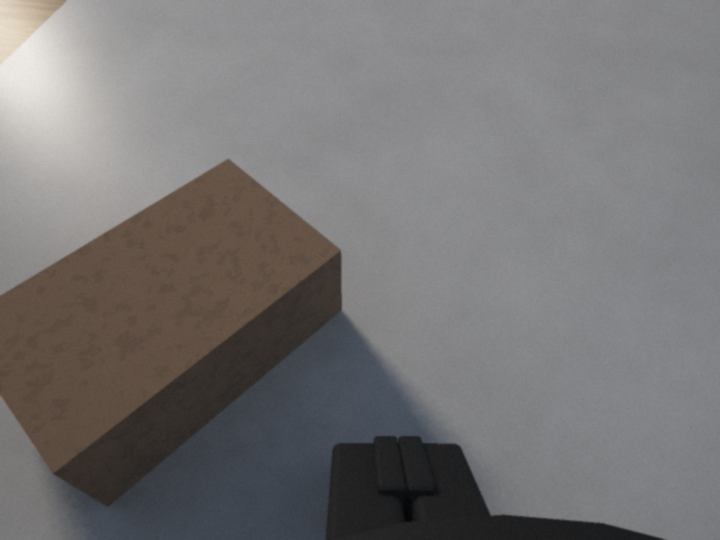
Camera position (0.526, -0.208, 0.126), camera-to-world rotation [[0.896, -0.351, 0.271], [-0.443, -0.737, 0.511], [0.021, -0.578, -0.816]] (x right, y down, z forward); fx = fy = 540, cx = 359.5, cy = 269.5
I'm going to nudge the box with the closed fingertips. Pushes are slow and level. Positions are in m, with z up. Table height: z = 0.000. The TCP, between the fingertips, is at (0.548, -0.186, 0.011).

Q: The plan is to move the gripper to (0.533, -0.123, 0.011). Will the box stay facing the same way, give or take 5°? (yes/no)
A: no

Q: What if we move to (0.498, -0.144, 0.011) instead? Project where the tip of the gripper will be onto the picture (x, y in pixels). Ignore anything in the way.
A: (105, 402)

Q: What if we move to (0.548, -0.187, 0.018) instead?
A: (401, 471)
